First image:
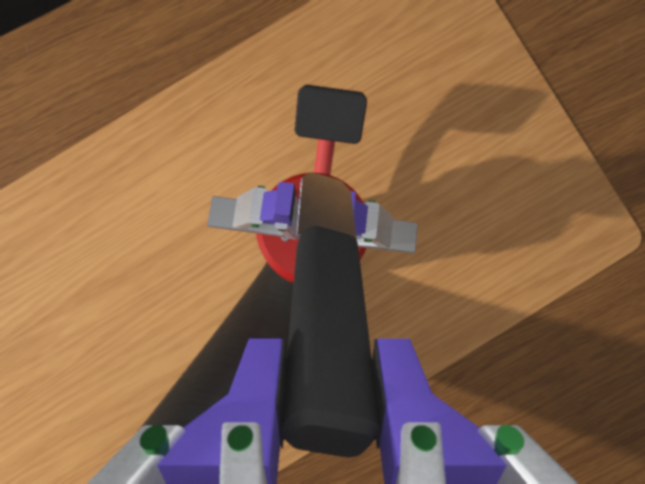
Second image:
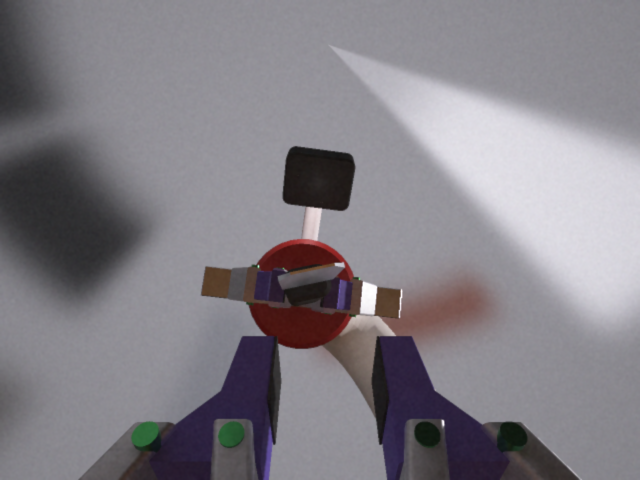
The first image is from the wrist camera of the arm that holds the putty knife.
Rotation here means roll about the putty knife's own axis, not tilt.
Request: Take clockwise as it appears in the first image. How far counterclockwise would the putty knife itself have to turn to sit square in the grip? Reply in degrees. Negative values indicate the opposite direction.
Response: 18.7
